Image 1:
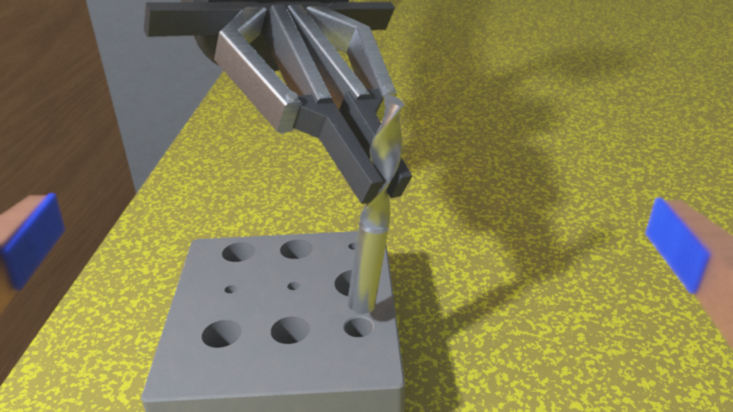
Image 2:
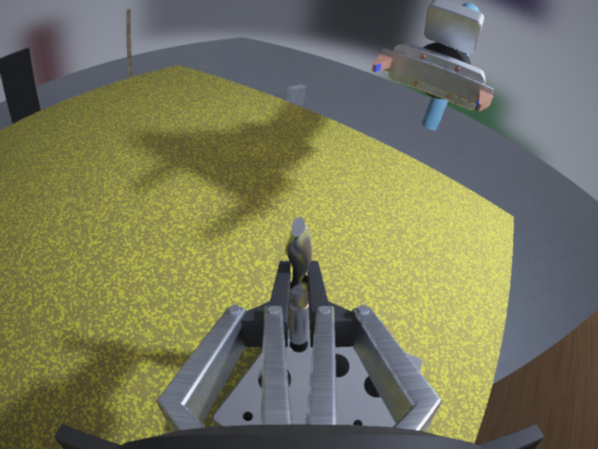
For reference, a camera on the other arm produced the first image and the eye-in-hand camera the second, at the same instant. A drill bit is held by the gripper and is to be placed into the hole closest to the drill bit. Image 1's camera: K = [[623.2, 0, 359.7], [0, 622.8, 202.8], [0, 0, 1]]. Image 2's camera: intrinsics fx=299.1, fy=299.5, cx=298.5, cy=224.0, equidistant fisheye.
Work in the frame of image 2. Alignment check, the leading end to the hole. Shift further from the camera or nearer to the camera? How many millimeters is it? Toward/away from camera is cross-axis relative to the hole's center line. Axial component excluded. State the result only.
Further, 1 mm
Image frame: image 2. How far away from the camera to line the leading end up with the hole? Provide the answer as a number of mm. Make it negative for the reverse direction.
1
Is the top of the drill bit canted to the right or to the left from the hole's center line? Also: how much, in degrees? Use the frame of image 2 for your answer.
Left, 9°
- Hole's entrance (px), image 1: (358, 326)
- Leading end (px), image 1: (360, 306)
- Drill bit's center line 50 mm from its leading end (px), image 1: (375, 214)
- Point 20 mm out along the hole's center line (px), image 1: (357, 293)
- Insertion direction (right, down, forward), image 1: [0.03, 0.85, 0.53]
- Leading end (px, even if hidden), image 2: (298, 337)
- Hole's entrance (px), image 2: (298, 343)
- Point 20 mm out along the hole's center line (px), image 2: (303, 332)
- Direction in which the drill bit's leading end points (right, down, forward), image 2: [0.00, 0.75, 0.66]
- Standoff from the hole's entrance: 11 mm
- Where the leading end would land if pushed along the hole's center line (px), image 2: (296, 343)
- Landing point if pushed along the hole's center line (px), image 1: (361, 324)
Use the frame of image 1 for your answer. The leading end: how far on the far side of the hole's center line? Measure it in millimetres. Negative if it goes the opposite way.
1
